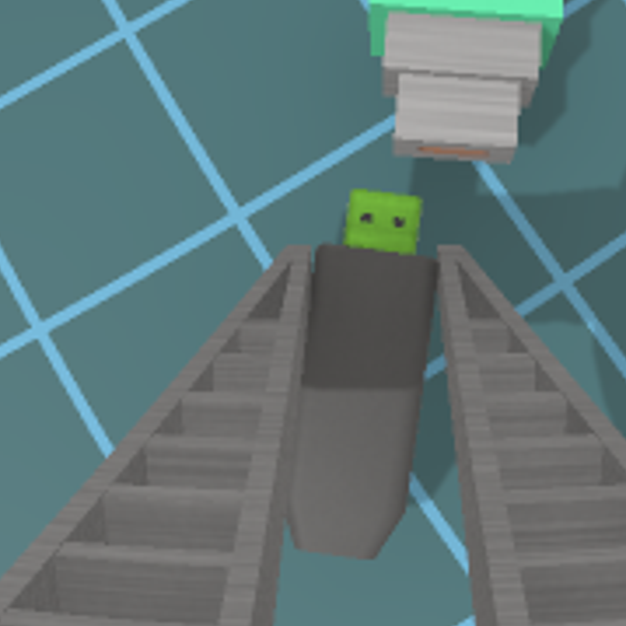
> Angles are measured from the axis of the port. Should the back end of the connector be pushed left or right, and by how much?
Right, 3°

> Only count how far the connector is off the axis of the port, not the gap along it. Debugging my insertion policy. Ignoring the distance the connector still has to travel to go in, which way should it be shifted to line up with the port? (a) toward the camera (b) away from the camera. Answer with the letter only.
b

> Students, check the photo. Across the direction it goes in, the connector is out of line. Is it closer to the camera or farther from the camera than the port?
Closer

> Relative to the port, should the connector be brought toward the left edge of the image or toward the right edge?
It should be brought toward the right edge.

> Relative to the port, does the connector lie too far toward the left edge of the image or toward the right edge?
It lies too far toward the left edge.

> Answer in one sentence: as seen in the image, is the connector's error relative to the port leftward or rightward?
Its error is leftward.
